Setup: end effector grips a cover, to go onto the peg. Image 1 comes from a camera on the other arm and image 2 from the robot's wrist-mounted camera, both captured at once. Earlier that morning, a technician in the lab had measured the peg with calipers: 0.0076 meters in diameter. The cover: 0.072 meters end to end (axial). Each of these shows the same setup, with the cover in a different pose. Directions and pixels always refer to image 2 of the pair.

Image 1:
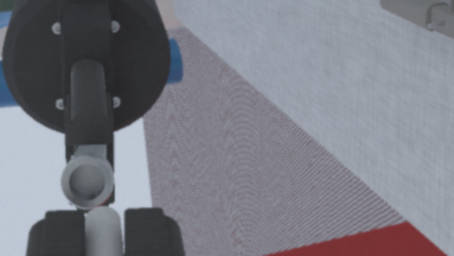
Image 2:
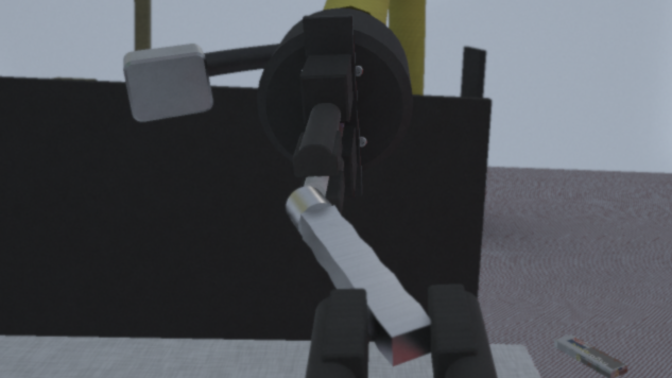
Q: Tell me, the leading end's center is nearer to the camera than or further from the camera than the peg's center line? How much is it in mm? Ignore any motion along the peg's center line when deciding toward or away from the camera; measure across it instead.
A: nearer, 3 mm
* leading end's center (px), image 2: x=304, y=204
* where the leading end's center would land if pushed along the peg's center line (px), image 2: x=309, y=185

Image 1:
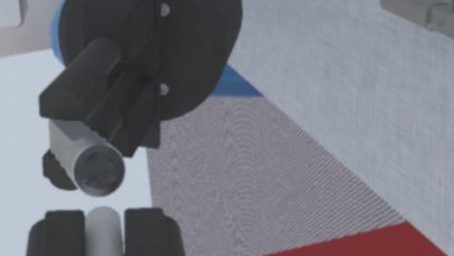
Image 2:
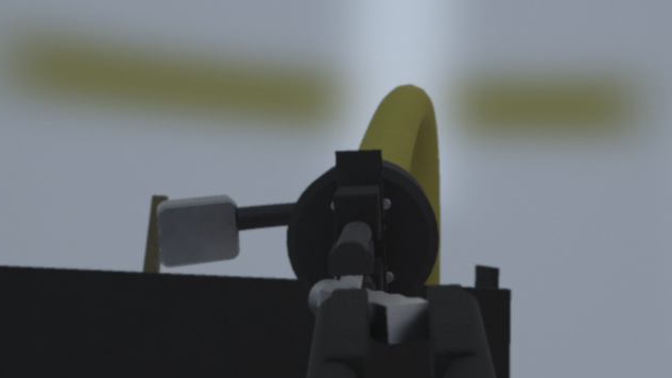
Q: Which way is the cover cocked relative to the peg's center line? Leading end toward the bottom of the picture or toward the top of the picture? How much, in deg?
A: down, 9°
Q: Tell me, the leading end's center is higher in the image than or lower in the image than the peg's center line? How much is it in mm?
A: 0 mm
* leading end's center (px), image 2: x=327, y=299
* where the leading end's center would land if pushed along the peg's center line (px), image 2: x=330, y=290

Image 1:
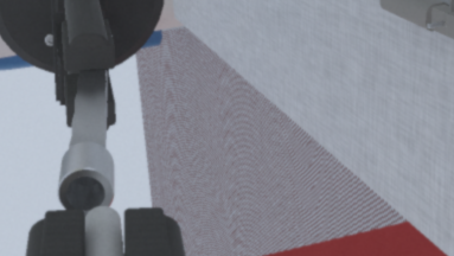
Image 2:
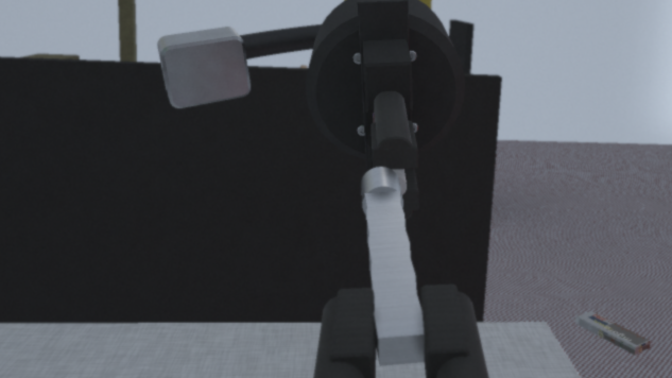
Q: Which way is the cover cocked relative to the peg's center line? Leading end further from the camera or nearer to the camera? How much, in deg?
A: nearer, 3°
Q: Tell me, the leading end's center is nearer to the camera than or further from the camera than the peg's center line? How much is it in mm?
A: nearer, 4 mm
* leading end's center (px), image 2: x=380, y=183
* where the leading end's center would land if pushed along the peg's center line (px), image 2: x=380, y=178

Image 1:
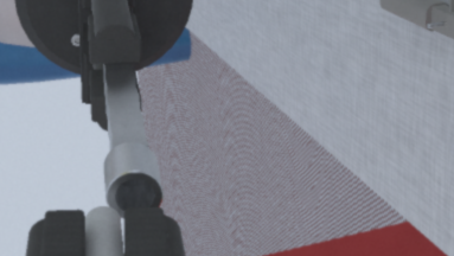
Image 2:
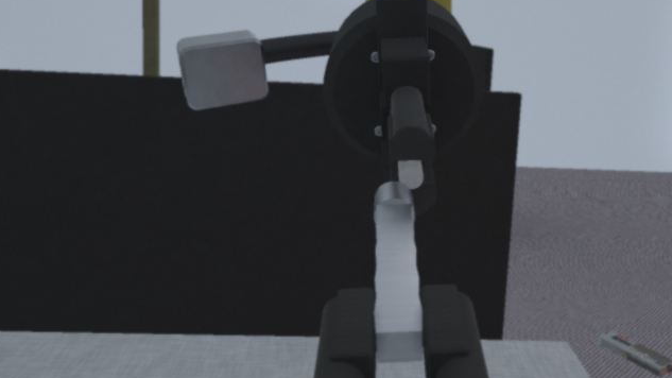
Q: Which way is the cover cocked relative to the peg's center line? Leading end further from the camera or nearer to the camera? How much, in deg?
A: 0°
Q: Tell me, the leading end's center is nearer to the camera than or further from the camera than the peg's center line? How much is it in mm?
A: further, 7 mm
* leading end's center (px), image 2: x=393, y=198
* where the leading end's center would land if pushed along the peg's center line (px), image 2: x=393, y=198

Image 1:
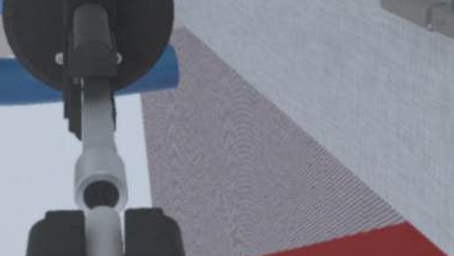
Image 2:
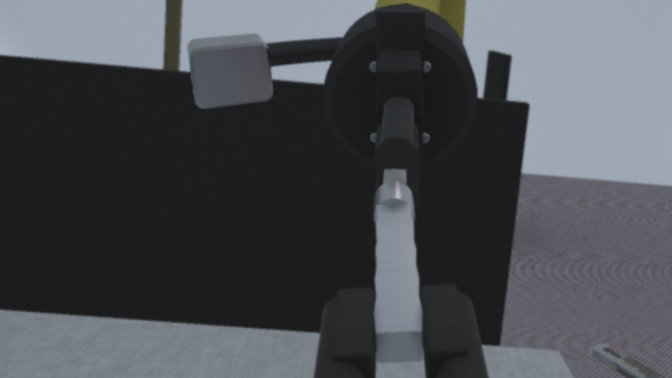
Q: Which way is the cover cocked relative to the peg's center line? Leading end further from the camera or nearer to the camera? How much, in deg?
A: 0°
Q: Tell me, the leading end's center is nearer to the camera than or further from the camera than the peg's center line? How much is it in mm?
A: 0 mm
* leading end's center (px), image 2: x=393, y=198
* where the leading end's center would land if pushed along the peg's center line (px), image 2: x=394, y=185

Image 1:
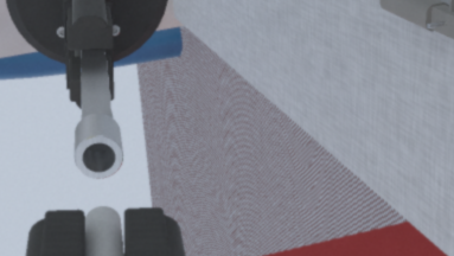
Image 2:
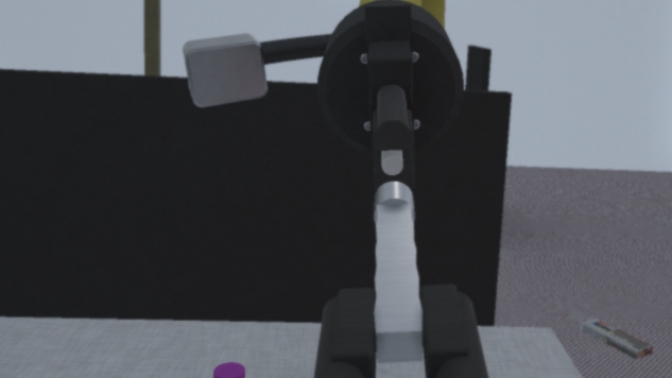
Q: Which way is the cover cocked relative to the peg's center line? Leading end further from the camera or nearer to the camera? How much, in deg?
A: 0°
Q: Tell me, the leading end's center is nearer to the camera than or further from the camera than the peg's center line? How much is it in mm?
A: 0 mm
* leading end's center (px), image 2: x=393, y=198
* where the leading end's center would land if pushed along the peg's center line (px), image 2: x=392, y=165
